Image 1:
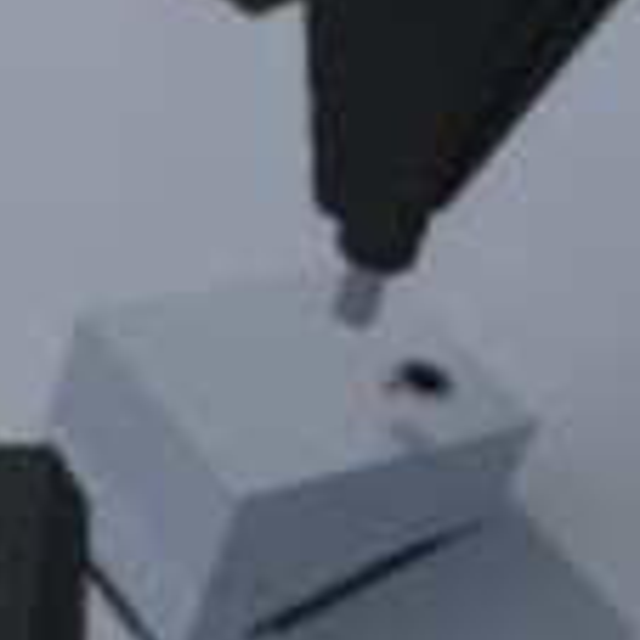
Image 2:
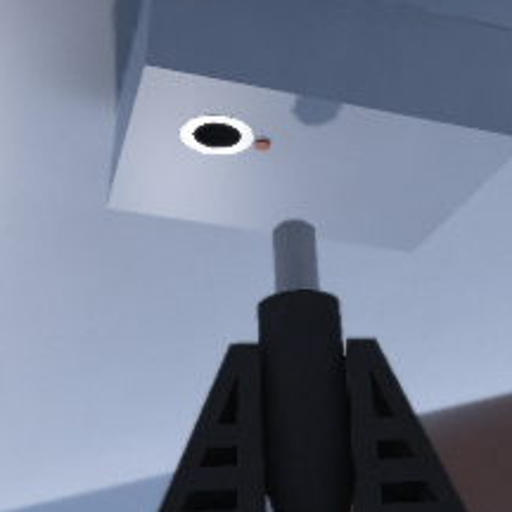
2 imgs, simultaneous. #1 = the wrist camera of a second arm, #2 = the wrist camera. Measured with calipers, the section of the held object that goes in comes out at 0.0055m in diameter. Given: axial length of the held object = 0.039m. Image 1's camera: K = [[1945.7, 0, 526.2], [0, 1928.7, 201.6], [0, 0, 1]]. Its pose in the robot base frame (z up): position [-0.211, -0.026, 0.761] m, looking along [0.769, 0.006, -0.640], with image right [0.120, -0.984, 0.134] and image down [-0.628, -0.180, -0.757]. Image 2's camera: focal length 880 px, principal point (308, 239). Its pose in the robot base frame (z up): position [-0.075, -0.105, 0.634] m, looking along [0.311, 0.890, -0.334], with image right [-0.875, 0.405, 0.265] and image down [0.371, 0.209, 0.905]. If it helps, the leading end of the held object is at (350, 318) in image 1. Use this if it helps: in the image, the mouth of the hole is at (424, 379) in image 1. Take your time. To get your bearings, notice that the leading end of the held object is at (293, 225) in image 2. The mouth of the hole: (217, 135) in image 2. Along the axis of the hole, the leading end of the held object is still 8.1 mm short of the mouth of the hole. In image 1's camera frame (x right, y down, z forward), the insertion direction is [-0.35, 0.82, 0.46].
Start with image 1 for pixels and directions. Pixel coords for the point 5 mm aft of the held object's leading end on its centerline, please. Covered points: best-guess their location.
(362, 287)

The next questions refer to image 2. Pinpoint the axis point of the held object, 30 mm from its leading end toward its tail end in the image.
(308, 461)

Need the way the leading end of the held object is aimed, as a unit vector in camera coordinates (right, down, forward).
[-0.06, -0.90, 0.44]

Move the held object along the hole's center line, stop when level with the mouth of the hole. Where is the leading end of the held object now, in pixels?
(293, 170)

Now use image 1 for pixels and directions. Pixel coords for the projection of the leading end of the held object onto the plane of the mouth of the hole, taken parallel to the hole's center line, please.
(331, 369)

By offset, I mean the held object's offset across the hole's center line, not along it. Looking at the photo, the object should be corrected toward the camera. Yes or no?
No

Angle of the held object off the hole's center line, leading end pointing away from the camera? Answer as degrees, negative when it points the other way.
3.7
